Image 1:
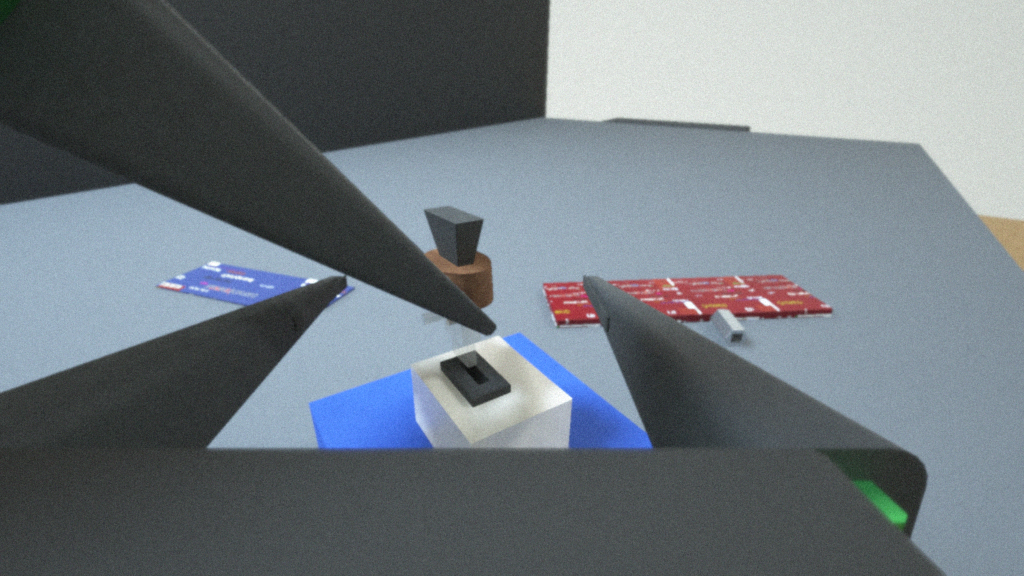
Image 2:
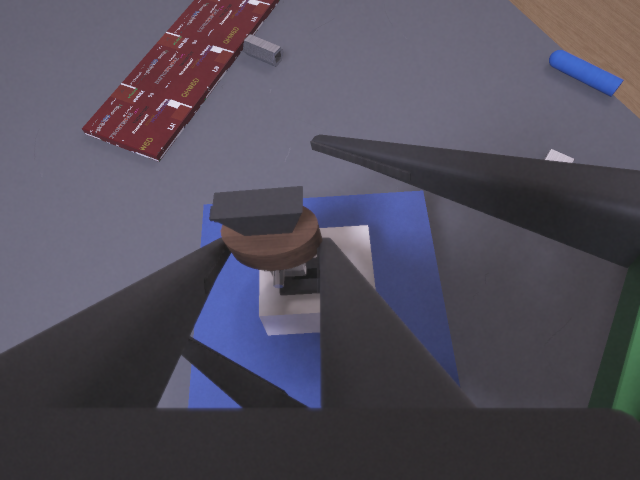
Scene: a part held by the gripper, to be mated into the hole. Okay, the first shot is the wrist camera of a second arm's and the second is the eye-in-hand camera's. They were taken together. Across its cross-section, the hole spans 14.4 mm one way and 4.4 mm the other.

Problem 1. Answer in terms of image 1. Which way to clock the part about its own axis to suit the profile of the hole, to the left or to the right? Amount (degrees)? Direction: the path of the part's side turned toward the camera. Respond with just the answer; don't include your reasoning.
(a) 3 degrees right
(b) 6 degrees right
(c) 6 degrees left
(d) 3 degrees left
a
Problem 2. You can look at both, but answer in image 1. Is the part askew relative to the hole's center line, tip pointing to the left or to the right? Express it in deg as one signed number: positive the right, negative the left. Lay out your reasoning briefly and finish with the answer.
Tip at [464, 358]
50 mm back along its center line: [452, 219]
If it were straight, that would be at [459, 222]
The difference has a component of 6.7 px to the left
At about 3.22 px/mm, that's 6.7 / 3.22 = 2.1 mm
Its back end leans asin(2.1 / 50) = 2° that way, so its tip points to the right
=> 2
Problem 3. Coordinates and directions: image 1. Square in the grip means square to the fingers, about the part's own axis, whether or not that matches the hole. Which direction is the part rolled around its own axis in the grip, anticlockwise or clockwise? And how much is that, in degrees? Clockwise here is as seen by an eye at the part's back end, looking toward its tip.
0 degrees
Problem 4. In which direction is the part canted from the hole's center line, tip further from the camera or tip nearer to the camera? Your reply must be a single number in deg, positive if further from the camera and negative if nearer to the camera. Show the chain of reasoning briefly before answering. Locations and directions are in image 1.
If it were straight, the part would be seen about 56° from end-on
It's seen about 61° from end-on
Its back end leans 61 - 56 = 5° further from the camera, so its tip points nearer to the camera
=> -5
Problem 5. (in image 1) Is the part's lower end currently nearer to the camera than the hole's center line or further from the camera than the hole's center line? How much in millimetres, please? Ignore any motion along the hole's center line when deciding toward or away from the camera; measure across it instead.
7.1 mm further
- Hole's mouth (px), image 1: [474, 371]
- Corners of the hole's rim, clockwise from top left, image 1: [458, 363], [469, 359], [490, 380], [478, 385]
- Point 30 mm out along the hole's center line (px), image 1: [471, 293]
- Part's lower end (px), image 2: [289, 272]
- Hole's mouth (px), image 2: [309, 273]
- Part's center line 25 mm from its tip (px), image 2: [276, 243]
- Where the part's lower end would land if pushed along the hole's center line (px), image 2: [290, 273]
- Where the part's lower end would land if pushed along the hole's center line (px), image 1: [464, 360]
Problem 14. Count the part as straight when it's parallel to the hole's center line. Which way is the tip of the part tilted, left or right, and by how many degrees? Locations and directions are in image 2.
Right, 5 degrees
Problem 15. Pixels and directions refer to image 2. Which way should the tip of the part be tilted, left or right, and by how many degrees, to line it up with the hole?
Left, 5 degrees
